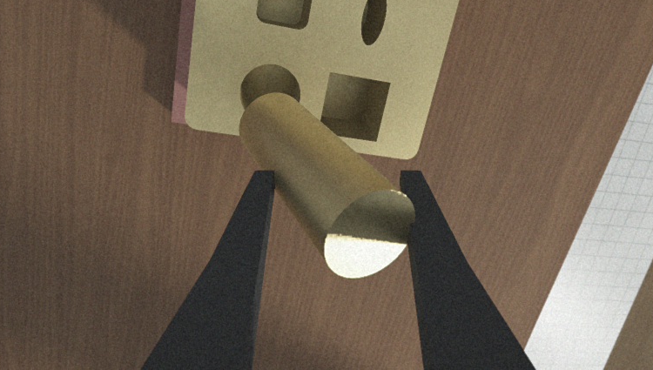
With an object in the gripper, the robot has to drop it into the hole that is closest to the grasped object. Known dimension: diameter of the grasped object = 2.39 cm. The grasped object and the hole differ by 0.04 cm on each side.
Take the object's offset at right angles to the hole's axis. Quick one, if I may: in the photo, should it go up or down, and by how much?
Up, 4.0 mm

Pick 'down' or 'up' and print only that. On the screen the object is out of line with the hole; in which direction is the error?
down

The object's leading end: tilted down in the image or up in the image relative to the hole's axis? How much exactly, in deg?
up, 7.9°

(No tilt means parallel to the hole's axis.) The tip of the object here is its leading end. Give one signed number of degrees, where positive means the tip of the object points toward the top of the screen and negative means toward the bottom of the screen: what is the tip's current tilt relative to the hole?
7.9

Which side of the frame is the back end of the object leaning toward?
Right

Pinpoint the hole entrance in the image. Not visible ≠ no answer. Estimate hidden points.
(270, 94)

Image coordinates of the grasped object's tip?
(272, 125)

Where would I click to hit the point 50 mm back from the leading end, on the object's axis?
(339, 199)

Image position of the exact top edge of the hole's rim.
(269, 64)

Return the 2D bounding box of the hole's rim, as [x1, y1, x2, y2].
[239, 64, 300, 123]

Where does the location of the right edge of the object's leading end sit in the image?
(304, 120)

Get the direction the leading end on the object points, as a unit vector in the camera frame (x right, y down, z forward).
[-0.43, -0.44, 0.79]

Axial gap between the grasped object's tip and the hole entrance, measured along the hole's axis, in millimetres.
Can't tell exactly from nearly end-on: about 23 to 43 mm. A look from the side would settle it.

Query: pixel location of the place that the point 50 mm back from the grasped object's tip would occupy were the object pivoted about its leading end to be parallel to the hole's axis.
(279, 182)

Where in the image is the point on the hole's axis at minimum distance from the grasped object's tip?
(273, 114)

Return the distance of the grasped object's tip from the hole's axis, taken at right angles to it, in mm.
4.0 mm
